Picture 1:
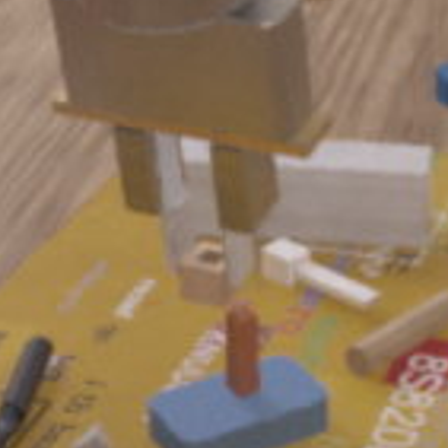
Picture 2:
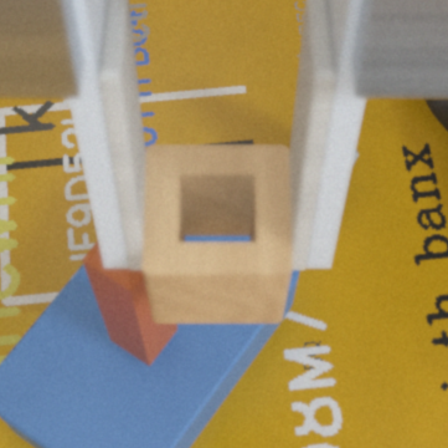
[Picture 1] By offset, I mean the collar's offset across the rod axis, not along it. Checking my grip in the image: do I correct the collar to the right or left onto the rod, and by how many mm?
Right, 10.8 mm
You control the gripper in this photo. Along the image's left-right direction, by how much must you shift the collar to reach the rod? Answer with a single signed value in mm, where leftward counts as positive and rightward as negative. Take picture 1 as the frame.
-10.8 mm
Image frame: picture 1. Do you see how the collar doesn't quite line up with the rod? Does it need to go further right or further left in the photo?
It needs to go further right.
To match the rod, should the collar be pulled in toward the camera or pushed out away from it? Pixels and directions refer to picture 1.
Pulled in
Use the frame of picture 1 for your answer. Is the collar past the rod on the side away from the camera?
Yes
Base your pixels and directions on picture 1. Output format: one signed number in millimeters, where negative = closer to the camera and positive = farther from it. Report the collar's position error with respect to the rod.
10.2
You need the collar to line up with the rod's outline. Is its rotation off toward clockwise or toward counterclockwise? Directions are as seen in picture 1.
It's off toward counterclockwise.
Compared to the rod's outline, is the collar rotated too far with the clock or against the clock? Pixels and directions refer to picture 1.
against
